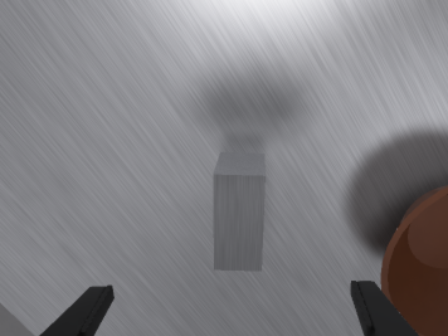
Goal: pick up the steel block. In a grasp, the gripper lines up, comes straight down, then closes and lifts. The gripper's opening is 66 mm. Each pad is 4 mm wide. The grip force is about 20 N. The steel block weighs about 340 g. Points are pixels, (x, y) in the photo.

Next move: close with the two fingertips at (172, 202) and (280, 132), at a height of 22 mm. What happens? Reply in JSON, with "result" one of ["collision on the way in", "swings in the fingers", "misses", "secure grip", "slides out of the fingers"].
{"result": "slides out of the fingers"}
